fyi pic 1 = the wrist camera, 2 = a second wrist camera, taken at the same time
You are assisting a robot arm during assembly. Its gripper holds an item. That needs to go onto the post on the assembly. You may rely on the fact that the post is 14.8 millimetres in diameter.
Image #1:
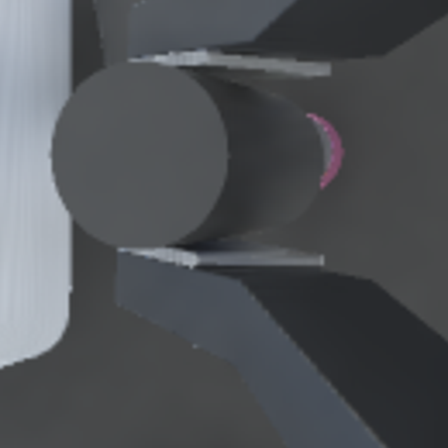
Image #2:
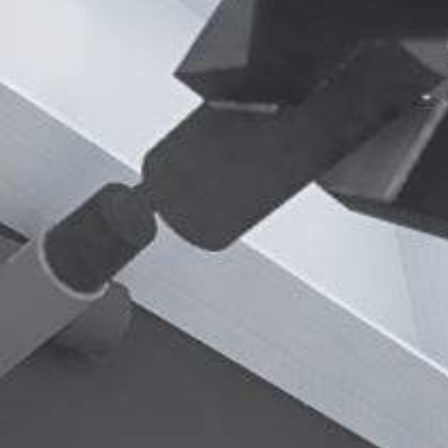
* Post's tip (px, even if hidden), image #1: (174, 140)
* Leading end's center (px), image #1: (254, 161)
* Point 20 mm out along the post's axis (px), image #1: (125, 136)
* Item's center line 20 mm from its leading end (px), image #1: (208, 158)
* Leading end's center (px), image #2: (188, 197)
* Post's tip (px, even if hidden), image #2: (166, 180)
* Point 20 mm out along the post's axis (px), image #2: (244, 113)
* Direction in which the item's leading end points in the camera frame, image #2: [-0.64, 0.60, 0.48]
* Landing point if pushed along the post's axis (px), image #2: (145, 233)
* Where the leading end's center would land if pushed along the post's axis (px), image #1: (274, 162)
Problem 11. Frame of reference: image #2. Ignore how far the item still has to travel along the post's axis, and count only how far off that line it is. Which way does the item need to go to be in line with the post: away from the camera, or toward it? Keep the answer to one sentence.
It needs to go away from the camera.
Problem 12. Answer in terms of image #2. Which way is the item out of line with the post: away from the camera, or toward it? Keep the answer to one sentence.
It is out of line toward the camera.
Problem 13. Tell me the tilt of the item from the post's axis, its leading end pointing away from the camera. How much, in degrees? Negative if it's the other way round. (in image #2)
0
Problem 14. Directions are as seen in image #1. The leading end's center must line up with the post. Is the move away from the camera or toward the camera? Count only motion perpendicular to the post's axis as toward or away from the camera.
Away
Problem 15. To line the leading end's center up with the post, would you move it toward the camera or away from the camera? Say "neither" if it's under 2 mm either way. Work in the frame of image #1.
Away
